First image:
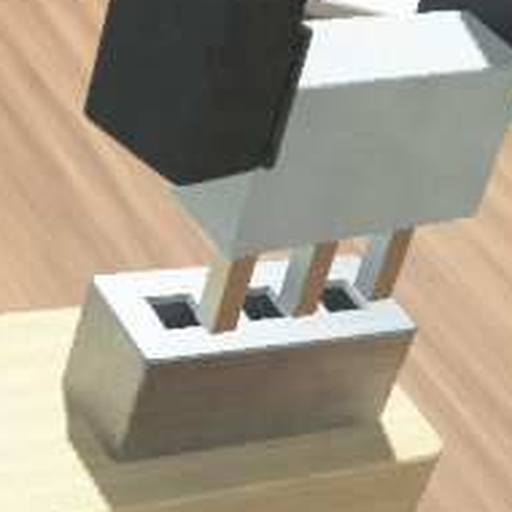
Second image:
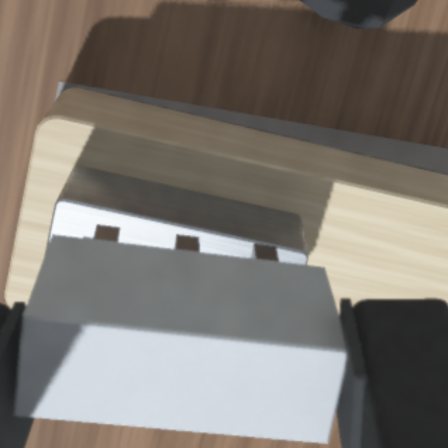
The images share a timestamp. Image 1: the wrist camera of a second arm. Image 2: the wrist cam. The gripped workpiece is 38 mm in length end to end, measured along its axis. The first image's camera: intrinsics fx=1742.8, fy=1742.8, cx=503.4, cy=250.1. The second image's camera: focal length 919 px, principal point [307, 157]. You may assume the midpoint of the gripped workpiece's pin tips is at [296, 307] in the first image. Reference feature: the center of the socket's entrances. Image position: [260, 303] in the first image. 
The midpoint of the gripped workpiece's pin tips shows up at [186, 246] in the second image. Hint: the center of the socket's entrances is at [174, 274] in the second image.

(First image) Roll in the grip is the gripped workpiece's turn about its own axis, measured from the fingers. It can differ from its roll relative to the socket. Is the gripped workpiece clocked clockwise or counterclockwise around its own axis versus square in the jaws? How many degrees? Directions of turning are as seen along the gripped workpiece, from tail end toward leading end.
Clockwise, 9°

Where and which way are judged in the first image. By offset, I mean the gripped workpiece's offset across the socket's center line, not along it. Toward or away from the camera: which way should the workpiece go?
Away from the camera

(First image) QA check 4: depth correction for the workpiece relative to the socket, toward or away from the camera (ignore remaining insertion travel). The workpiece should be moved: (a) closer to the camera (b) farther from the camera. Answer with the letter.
b

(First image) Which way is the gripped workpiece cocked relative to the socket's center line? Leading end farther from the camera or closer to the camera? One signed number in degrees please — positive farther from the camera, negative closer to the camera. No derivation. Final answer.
+1

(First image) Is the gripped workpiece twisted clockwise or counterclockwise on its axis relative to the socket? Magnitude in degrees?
Counterclockwise, 5°

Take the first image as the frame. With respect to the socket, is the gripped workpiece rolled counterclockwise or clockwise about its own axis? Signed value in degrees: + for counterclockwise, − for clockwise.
+5

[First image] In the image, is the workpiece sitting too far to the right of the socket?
Yes

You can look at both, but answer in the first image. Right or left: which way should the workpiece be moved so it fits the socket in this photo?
left

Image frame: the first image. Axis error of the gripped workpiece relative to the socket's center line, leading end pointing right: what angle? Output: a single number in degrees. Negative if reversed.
+2

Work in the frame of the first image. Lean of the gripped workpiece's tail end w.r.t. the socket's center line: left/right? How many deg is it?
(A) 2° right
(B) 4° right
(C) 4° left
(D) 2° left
D
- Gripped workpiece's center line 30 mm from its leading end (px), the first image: [361, 105]
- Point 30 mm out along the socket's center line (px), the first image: [328, 107]
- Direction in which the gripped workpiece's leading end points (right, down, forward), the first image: [-0.31, 0.80, 0.51]
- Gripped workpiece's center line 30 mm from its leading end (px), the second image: [183, 347]
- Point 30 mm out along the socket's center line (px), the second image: [160, 374]
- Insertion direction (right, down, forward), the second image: [-0.08, -0.32, 0.95]
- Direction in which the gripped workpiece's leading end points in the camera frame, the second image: [-0.11, -0.33, 0.94]
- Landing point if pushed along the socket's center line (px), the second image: [187, 232]
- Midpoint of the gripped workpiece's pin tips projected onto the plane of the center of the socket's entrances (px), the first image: [284, 340]

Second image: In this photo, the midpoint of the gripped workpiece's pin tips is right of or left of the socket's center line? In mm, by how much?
Right, 1 mm

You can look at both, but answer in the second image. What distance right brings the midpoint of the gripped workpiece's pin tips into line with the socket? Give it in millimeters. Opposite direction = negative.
-1

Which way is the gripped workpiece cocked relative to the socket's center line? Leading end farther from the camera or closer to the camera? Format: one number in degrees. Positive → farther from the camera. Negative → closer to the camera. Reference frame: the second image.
0
